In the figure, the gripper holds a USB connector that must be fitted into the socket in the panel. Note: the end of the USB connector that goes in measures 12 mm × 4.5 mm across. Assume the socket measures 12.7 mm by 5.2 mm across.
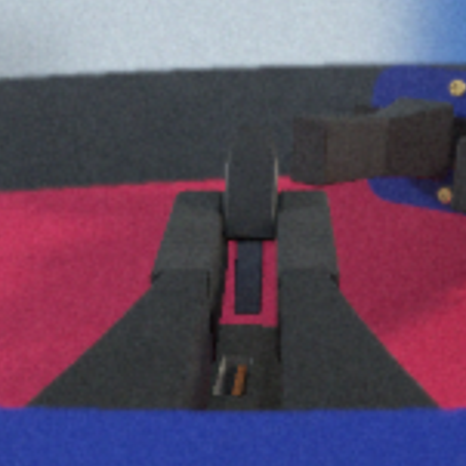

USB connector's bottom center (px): (248, 312)
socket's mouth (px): (234, 375)
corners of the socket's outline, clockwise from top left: (223, 355), (253, 356), (245, 396), (212, 394)
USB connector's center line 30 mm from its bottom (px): (254, 136)
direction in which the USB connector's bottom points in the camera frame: [-0.03, 1.00, -0.03]
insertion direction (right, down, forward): [-0.01, 0.94, 0.35]
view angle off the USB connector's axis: 86 degrees
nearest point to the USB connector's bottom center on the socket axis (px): (233, 340)
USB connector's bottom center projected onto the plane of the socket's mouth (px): (248, 345)

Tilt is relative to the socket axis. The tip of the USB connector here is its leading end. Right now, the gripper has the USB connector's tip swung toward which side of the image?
Left

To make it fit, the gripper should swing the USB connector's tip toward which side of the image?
Right

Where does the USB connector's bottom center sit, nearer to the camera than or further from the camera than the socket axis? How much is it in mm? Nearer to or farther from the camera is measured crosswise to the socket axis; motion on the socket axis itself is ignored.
further, 10.2 mm

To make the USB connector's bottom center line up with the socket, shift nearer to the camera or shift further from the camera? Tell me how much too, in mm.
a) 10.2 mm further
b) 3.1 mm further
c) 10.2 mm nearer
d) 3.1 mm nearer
c

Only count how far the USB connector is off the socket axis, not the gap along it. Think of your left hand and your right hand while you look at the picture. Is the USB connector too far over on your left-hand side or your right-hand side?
It's too far over on the right-hand side.

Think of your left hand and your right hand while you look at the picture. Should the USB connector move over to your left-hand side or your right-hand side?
It should move over to the left-hand side.

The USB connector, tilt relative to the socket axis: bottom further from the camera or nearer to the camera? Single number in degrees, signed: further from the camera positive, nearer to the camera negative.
-22
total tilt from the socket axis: 22 degrees
